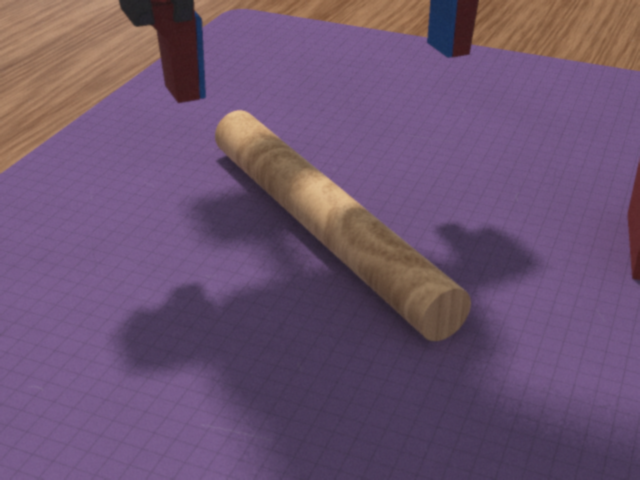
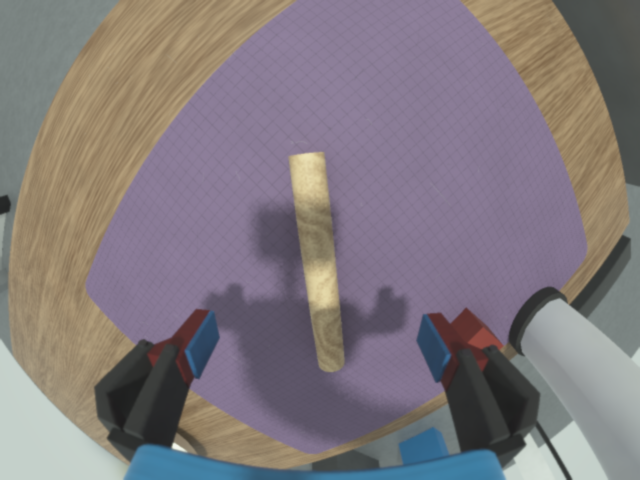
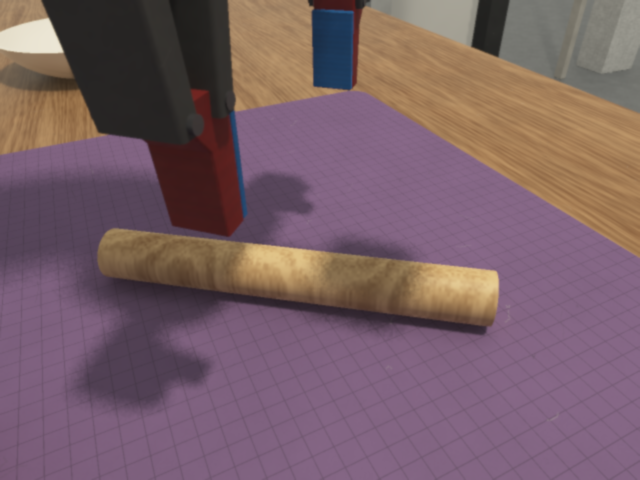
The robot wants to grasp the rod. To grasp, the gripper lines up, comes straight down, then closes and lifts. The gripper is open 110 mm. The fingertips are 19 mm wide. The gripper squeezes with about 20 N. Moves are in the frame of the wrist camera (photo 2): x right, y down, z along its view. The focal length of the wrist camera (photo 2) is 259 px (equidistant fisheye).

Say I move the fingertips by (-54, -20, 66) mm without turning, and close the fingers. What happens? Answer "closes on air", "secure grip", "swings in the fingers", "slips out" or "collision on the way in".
collision on the way in
